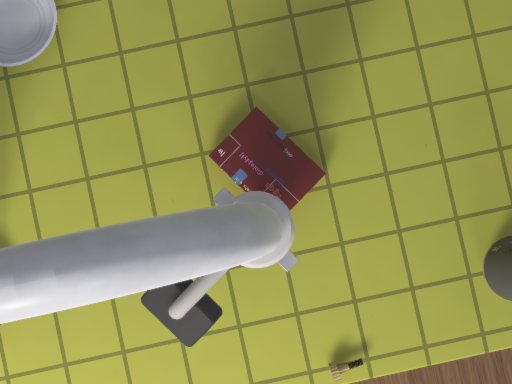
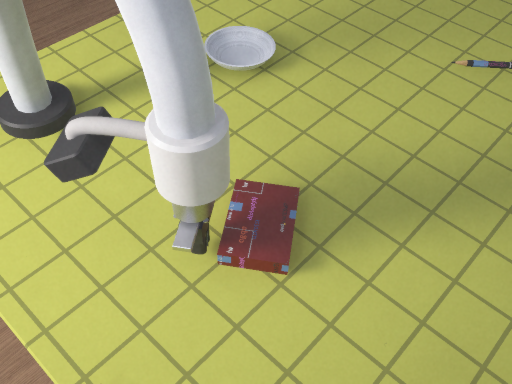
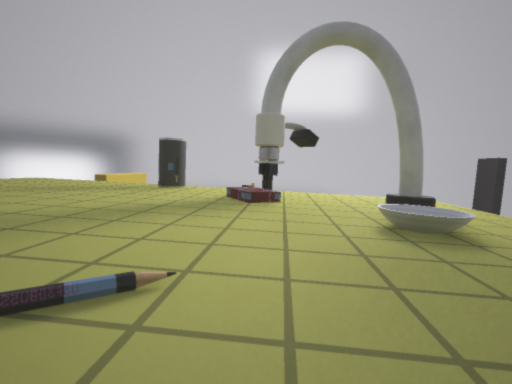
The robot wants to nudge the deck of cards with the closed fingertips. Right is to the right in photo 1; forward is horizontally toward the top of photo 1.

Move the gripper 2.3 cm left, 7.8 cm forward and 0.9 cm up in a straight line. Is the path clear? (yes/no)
no
